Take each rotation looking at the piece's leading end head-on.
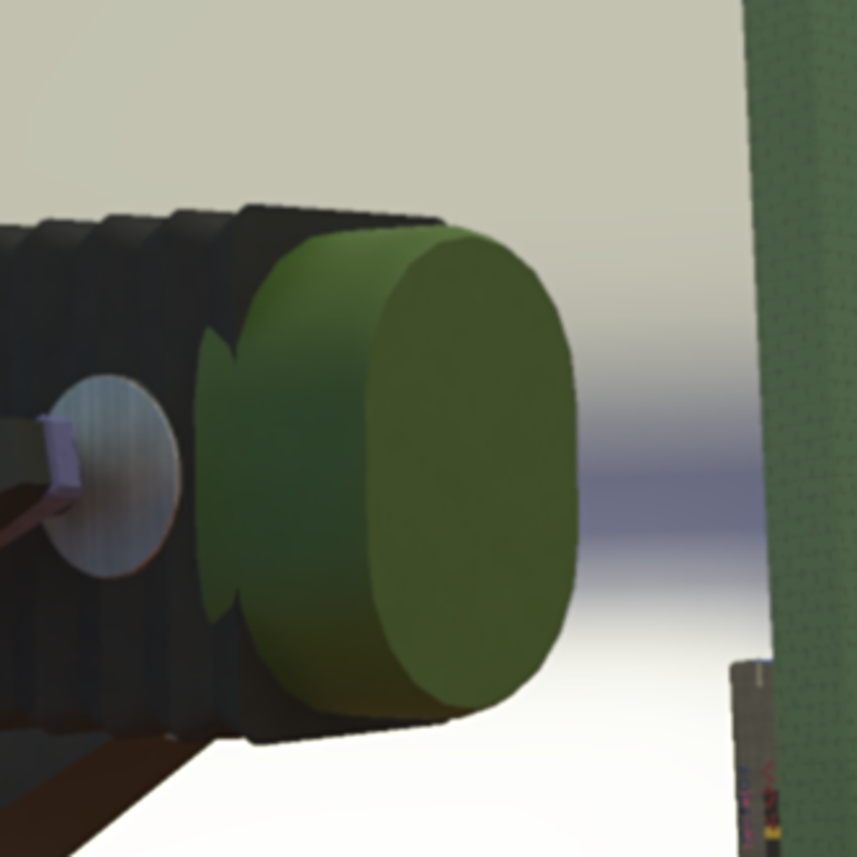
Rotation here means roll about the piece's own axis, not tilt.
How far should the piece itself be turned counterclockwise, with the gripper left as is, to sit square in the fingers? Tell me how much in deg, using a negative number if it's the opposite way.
-5.0
